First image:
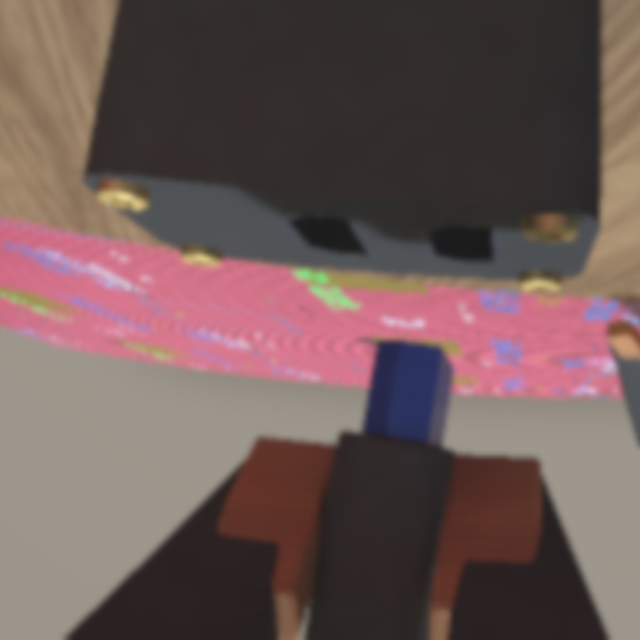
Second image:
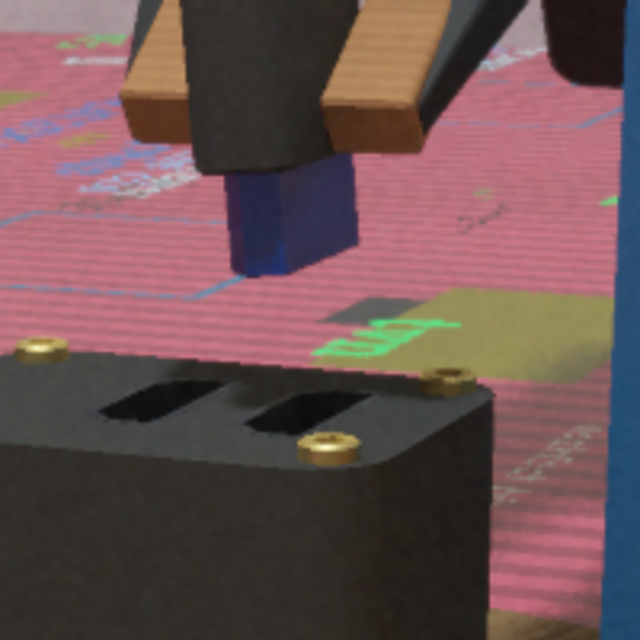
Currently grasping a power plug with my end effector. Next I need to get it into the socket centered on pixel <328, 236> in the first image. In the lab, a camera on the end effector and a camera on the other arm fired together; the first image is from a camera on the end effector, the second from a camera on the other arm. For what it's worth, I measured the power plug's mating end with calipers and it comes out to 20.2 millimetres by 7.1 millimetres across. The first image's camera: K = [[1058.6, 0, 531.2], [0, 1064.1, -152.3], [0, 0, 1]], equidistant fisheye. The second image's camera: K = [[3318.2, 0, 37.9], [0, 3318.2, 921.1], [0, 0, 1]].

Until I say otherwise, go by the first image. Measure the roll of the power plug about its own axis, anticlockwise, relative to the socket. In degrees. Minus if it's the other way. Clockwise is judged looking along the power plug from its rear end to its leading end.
1

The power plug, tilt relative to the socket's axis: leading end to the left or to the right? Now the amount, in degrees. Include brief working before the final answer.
Leading end at (417, 351)
30 mm back along its center line: (375, 616)
If it were straight, that would be at (402, 619)
The difference has a component of 27.6 px to the left
At about 9.65 px/mm, that's 27.6 / 9.65 = 2.9 mm
Its rear end leans asin(2.9 / 30) = 6° that way, so its leading end points to the right
So: Right, 6°

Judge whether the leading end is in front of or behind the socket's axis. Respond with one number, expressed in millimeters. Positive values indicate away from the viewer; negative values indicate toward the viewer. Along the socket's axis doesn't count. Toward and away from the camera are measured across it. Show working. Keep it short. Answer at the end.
The first image: leading end at (417, 351), socket at (328, 236)
The second image: leading end at (291, 262), socket at (159, 399)
Let g be the gap along the axis, d the offset away from the first image's camera, and s the offset to the right in the first image
s ≈ 11.1 mm
In the first image it looks 11.8 mm out along the axis: 0.98 g + 0.2 d - 0.01 s = 11.8
In the second image it looks 13.3 mm across the axis (right is positive): -0.53 d + 0.85 s = 13.3
Solving: g = 13.6 mm, d = -7.3 mm
So: -7.3
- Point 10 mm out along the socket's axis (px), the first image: (320, 318)
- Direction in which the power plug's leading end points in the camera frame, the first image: [0.13, -0.82, 0.55]
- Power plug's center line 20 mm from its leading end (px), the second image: (275, 57)
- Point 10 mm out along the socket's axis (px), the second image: (158, 301)
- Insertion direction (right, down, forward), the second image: [0.02, 0.93, 0.36]
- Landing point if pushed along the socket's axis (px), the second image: (290, 397)
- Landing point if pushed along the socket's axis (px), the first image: (425, 232)

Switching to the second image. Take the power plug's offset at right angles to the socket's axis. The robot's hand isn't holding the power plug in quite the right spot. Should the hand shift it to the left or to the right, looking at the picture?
It should shift it to the left.

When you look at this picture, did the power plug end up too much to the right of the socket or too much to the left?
right
